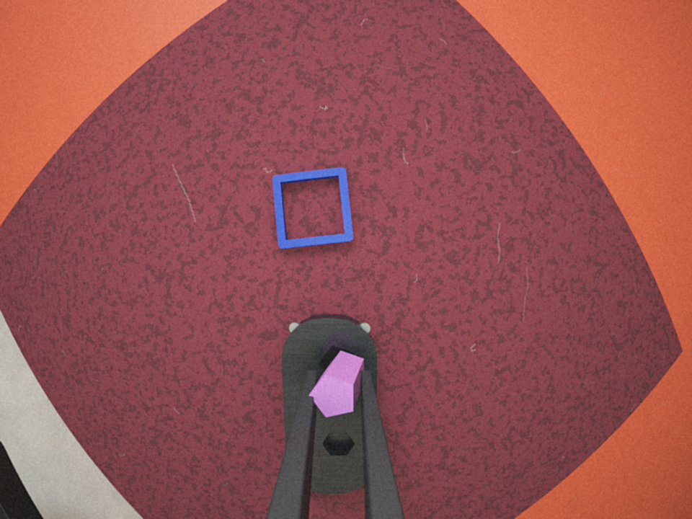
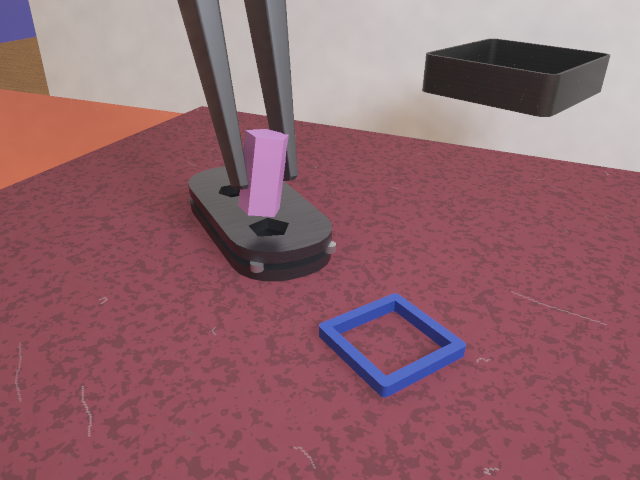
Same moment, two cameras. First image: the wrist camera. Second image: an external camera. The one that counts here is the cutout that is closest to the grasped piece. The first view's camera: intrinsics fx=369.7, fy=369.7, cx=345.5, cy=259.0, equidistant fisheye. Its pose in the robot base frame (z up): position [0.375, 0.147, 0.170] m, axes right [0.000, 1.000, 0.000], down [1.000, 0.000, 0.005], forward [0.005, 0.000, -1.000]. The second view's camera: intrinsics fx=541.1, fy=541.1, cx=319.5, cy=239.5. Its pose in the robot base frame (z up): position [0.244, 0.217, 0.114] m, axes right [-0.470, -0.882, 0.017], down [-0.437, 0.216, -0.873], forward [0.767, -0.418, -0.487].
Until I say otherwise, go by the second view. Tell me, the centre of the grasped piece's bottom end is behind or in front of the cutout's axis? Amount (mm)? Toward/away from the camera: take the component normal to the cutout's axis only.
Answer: In front, 2 mm
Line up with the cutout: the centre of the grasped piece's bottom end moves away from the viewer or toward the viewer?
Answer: Away
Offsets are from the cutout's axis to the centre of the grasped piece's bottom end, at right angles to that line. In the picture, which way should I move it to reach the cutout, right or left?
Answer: right
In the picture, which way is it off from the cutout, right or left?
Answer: left
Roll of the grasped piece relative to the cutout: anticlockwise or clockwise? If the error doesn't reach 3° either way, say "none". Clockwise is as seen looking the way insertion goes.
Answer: none
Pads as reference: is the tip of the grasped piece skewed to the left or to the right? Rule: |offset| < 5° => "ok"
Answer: Left
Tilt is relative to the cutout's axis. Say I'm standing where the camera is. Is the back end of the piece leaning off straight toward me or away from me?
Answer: Away
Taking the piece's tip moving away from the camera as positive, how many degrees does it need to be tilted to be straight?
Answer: 5°
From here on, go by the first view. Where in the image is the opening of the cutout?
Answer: (338, 363)
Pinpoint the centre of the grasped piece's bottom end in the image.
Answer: (347, 369)
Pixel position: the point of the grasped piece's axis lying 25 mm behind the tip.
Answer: (335, 391)
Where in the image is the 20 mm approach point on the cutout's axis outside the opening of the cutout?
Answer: (337, 378)
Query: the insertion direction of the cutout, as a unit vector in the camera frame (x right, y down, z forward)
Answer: [0.00, -0.01, 1.00]
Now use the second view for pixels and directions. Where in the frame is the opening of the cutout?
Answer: (269, 227)
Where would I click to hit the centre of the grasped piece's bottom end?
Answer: (259, 209)
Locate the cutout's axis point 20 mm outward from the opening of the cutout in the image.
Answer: (267, 181)
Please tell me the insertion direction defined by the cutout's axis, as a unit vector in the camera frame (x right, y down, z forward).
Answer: [-0.02, 0.87, 0.49]
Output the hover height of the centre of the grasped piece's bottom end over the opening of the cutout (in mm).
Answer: 9 mm
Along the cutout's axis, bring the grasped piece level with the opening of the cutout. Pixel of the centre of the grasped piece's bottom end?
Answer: (260, 229)
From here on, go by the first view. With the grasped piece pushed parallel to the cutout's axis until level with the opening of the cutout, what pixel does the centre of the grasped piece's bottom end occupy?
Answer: (347, 363)
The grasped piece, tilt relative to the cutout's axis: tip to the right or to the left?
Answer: Right
